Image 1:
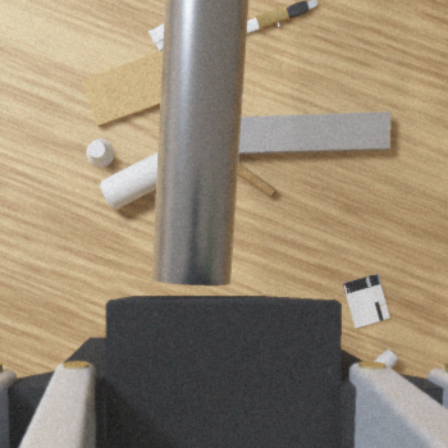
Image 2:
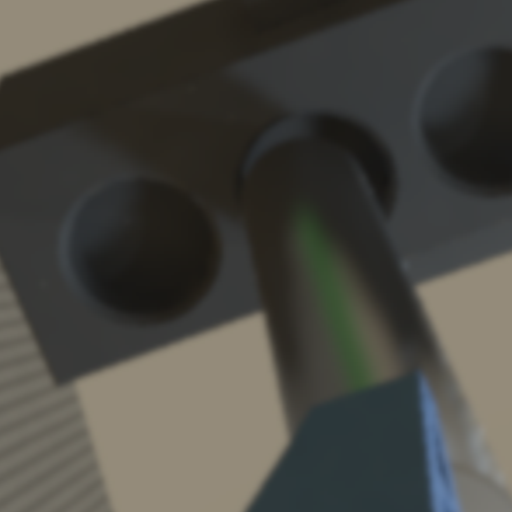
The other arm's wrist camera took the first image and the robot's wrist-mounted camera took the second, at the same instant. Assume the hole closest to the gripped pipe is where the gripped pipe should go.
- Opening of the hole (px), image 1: (191, 297)
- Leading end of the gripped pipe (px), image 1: (191, 281)
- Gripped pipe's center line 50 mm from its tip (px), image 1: (202, 76)
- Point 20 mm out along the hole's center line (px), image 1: (191, 216)
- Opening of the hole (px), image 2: (316, 185)
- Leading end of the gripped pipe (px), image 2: (304, 199)
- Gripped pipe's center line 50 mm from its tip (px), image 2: (337, 298)
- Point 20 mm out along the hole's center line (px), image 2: (318, 230)
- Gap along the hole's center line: 3.9 mm
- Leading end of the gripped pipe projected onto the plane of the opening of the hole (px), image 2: (304, 190)
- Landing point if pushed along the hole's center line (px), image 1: (191, 296)

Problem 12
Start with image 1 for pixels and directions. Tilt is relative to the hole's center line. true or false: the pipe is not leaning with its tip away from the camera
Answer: false

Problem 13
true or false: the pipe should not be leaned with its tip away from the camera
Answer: true

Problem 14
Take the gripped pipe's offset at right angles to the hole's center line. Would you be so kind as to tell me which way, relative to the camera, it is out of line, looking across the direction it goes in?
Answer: Away from the camera

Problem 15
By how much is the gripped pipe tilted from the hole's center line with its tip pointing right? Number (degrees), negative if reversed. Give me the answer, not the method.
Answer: -3

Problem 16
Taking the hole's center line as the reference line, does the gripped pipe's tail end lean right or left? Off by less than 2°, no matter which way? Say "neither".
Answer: Right
